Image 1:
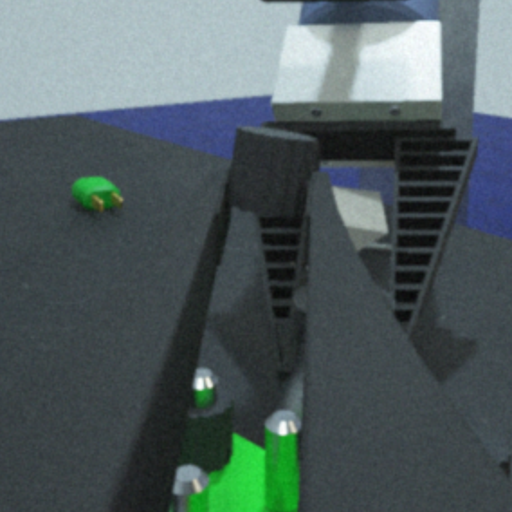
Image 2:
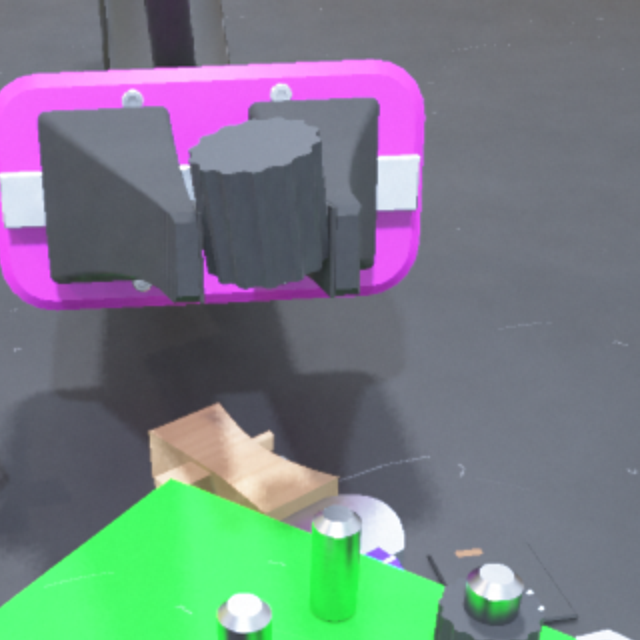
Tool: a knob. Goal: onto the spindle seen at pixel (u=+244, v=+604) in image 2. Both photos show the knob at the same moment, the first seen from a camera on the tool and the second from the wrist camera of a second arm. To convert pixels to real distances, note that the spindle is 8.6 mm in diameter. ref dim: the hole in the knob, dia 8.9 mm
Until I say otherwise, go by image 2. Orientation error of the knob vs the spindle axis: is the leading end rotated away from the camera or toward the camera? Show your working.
If it were straight, the knob would be seen about 68° from end-on
It's seen about 62° from end-on
Its top leans 68 - 62 = 6° toward the camera, so its leading end points away from the camera
=> away
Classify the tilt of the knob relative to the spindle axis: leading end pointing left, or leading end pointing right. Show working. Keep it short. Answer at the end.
Leading end at (267, 257)
10 mm back along its center line: (258, 186)
If it were straight, that would be at (268, 181)
The difference has a component of 9.5 px left
At about 7.98 px/mm, that's 9.5 / 7.98 = 1.2 mm
Its top leans asin(1.2 / 10) = 7° that way, so its leading end points right
=> right
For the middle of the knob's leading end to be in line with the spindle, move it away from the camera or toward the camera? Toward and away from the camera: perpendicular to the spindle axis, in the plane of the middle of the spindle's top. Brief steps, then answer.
Image 2: leading end at (267, 257), spindle at (244, 604)
Image 1: leading end at (264, 207), spindle at (284, 416)
Let g be the gap along the axis, d the offset away from image 2's camera, and s the offset to the right in image 2
s ≈ 3.5 mm
In image 2 it looks 45.4 mm out along the axis: 0.75 g + 0.67 d - 0.01 s = 45.4
In image 1 it looks 39.4 mm out along the axis: 0.86 g - 0.5 d + 0.07 s = 39.4
Solving: g = 51.5 mm, d = 10.2 mm
=> toward
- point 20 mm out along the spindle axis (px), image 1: (286, 332)
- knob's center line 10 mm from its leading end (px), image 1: (272, 159)
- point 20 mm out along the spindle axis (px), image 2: (243, 498)
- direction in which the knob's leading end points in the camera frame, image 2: [0.17, 0.75, 0.64]
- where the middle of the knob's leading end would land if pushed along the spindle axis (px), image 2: (266, 561)
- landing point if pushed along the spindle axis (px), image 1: (260, 441)
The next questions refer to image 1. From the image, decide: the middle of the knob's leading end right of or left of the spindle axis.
left
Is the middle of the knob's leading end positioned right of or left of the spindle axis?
left
